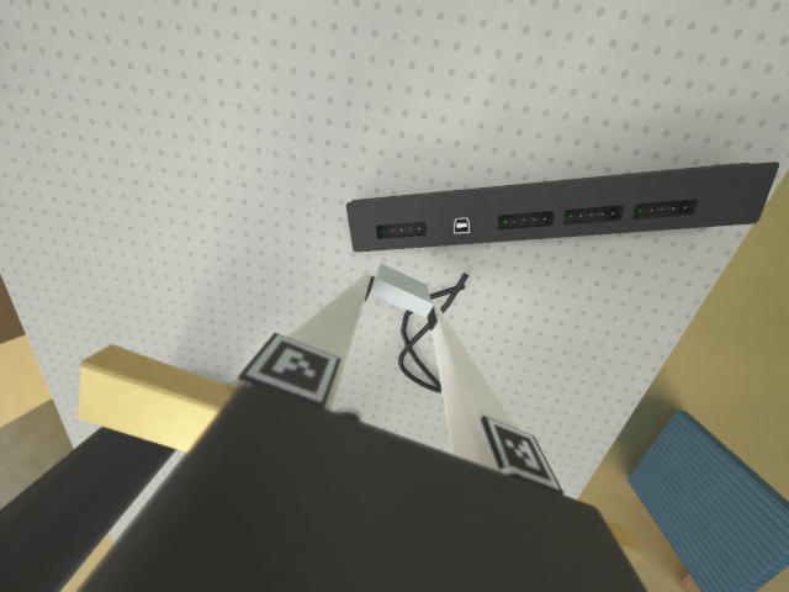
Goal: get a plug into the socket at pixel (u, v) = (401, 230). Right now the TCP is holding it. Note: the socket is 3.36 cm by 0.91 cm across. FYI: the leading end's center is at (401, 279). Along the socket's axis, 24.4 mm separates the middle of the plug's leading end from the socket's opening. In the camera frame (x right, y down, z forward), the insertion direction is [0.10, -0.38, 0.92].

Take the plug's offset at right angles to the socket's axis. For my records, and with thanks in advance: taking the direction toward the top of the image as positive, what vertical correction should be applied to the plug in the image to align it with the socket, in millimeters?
+26.4 mm

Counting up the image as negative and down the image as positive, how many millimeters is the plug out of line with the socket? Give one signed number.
+26.4 mm
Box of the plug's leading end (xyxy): [374, 262, 427, 296]

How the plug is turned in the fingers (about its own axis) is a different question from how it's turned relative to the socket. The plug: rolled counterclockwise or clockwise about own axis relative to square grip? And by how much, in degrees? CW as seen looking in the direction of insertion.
0.0°
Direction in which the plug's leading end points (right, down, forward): [-0.01, -0.42, 0.91]

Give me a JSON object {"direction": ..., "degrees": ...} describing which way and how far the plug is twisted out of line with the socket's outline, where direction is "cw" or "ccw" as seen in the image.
{"direction": "cw", "degrees": 31.7}

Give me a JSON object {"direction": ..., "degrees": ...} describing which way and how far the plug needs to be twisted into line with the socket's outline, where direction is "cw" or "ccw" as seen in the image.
{"direction": "ccw", "degrees": 31.7}

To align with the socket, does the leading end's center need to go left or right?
Left

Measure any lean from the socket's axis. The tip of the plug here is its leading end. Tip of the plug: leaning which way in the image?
Left

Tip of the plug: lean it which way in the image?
Right
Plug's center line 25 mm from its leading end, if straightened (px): (396, 294)
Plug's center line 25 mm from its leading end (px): (401, 296)
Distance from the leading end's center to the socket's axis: 26.5 mm
